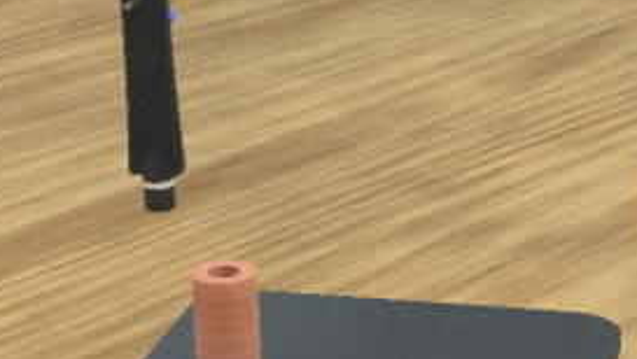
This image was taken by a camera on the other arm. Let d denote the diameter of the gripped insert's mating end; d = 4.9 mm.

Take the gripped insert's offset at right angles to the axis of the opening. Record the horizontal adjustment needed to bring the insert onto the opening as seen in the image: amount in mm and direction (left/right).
9.4 mm right

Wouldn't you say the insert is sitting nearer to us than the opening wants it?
Yes
